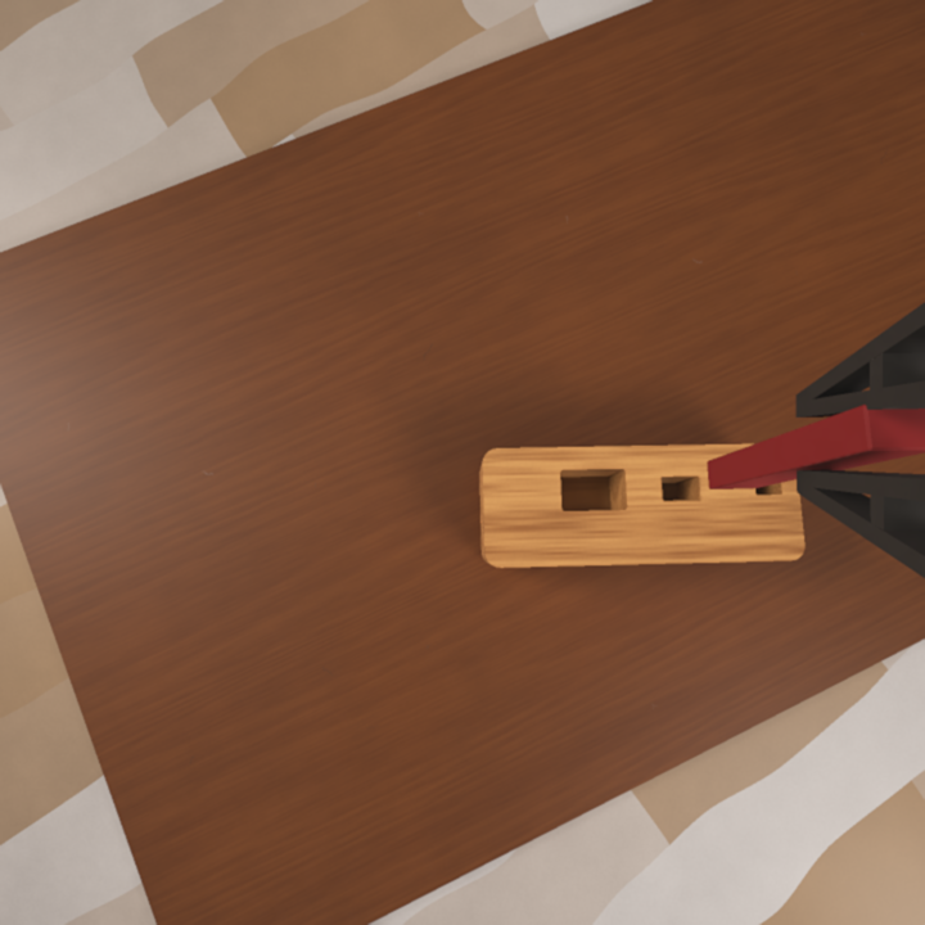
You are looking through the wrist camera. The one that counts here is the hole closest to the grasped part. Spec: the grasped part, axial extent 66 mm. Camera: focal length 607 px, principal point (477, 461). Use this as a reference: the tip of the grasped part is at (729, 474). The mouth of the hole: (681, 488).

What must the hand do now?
It's lined up and straight, so slide it straight in.
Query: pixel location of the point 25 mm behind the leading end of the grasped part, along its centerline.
(776, 461)
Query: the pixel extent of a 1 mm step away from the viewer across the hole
2.9
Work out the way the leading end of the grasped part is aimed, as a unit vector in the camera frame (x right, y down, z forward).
[-0.03, 0.15, 0.99]
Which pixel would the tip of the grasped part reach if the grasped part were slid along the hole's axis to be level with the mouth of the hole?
(681, 488)
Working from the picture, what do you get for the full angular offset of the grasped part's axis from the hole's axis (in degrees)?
0
